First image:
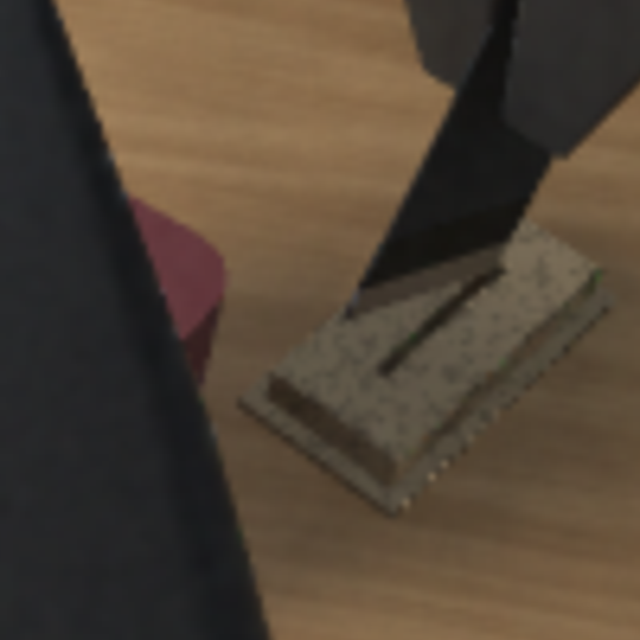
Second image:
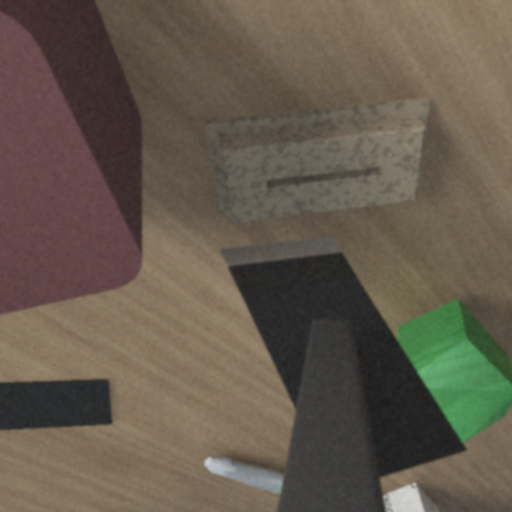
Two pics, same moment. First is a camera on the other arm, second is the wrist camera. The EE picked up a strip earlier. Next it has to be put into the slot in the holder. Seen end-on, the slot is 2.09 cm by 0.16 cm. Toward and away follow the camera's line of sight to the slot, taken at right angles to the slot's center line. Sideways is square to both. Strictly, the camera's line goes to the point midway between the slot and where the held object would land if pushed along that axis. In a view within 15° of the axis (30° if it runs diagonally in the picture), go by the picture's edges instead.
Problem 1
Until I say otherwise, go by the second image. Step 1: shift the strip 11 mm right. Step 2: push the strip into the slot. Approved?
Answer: Not yet. Swing the strip's rear end 13° left and 4° to the near side, pivoting on its tip. Roll it 14° counterclockwise, as seen from its rear end. Then make that move, and slide it straight in.

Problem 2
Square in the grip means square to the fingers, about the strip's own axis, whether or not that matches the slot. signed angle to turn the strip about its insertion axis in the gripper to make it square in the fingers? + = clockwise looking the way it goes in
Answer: -14°
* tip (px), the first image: (419, 293)
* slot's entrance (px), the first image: (442, 317)
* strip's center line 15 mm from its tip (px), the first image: (481, 175)
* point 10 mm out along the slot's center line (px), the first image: (464, 254)
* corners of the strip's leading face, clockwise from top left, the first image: (345, 316), (487, 268), (491, 272), (348, 320)
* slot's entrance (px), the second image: (325, 178)
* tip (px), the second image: (278, 243)
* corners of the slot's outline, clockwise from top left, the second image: (267, 181), (382, 167), (382, 175), (267, 188)
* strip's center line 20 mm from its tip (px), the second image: (327, 332)
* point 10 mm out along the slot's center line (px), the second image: (336, 214)
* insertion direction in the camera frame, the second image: [-0.19, -0.75, 0.64]
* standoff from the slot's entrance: 14 mm
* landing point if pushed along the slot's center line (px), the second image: (267, 190)
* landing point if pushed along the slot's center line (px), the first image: (389, 381)
